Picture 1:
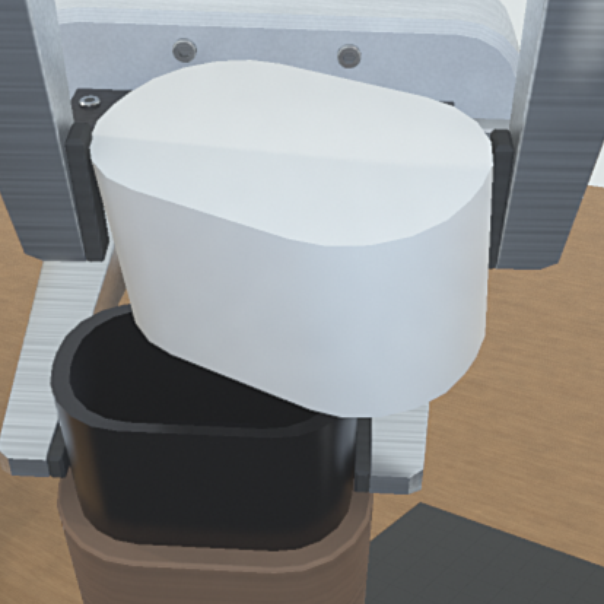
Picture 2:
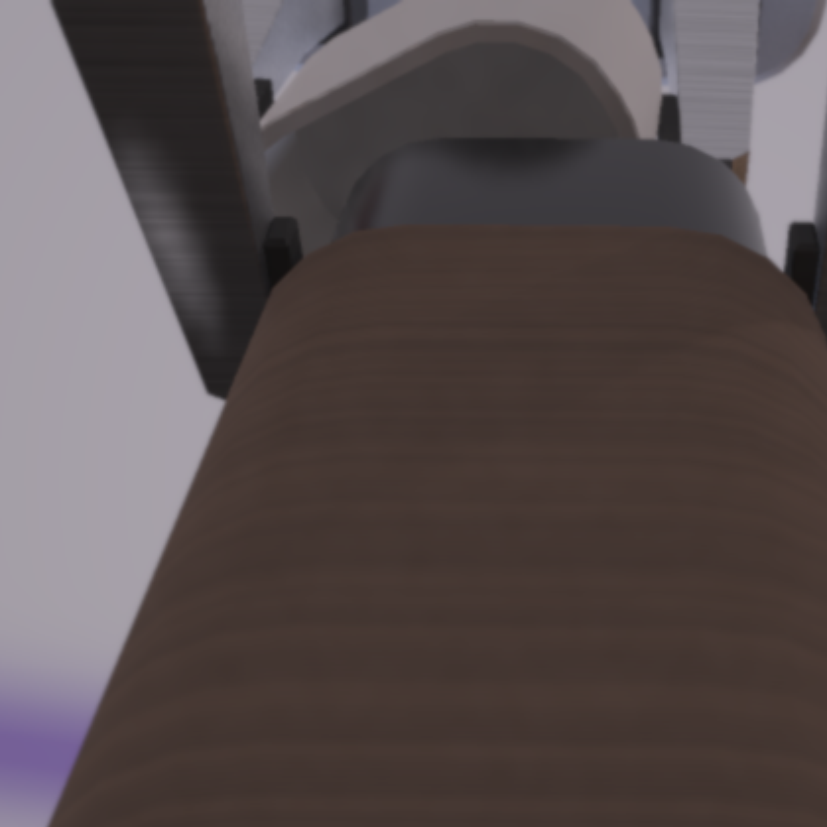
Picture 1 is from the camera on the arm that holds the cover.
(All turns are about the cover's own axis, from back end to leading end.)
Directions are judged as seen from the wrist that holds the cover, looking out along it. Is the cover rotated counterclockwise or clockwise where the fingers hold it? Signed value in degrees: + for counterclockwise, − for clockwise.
-30
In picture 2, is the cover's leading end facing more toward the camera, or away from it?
Toward
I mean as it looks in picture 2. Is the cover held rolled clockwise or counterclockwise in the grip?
Counterclockwise
